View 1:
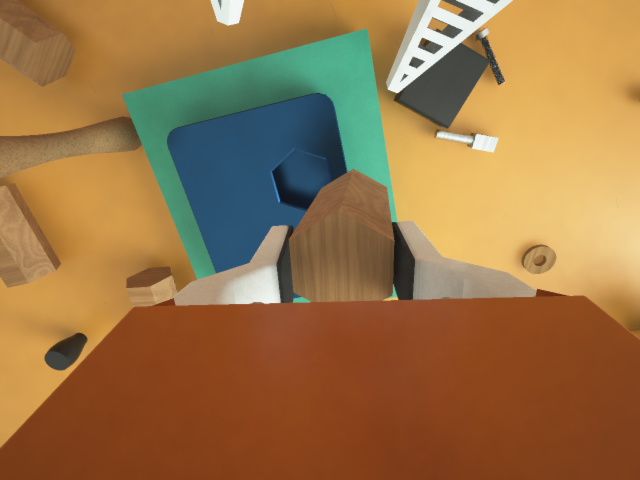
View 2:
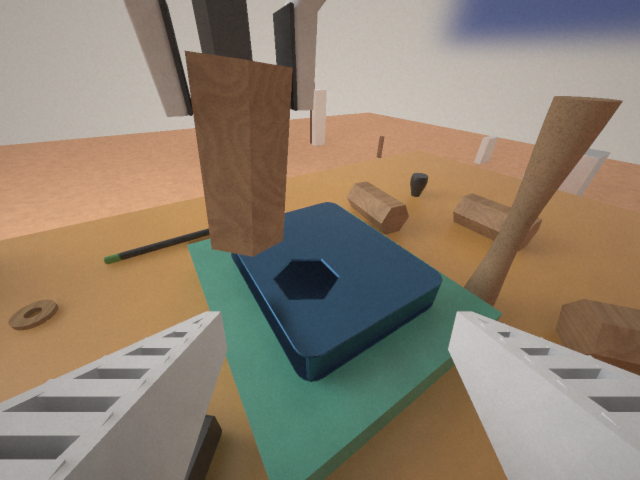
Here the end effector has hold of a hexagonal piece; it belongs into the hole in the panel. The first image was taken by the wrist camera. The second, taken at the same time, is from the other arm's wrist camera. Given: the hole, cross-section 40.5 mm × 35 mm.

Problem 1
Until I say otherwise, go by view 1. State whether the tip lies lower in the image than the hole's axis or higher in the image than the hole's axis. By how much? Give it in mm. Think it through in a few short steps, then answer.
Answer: Tip at (354, 205), hole at (302, 181)
Gap along the axis ≈ 36.2 mm
Pushed straight in, it lands at (351, 189)
Its miss has a component of 7.2 px down in the image
Scale that way ≈ 1.54 px/mm
Offset = 7.2 / 1.54 = 4.7 mm
Final answer: 4.7 mm lower
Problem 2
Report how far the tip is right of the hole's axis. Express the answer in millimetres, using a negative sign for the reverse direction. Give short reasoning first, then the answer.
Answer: Tip at (354, 205), hole at (302, 181)
Gap along the axis ≈ 36.2 mm
Pushed straight in, it lands at (351, 189)
Its miss has a component of 49.2 px right
Scale that way ≈ 1.56 px/mm
Offset = 49.2 / 1.56 = 31.5 mm
Final answer: 31.5
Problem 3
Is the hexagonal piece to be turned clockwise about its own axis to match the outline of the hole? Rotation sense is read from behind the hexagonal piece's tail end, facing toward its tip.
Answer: No
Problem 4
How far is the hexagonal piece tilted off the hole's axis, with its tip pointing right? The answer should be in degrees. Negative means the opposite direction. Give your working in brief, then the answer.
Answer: Tip at (354, 205)
50 mm back along its center line: (346, 240)
If it were straight, that would be at (360, 241)
The difference has a component of 13.3 px left
At about 2.47 px/mm, that's 13.3 / 2.47 = 5.4 mm
Its tail end leans asin(5.4 / 50) = 6° that way, so its tip points right
Final answer: 6
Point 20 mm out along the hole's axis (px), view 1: (299, 189)
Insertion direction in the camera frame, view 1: [0.04, -0.37, 0.93]
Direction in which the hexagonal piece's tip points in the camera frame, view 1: [0.15, -0.36, 0.92]
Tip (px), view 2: (246, 234)
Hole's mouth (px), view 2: (306, 277)
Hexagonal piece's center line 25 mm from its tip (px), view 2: (244, 189)
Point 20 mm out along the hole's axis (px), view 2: (305, 252)
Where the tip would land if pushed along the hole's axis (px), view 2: (254, 283)
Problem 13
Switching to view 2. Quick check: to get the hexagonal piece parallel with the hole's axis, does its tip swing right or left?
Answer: Right
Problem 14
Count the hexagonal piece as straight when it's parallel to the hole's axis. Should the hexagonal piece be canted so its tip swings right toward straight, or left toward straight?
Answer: Right
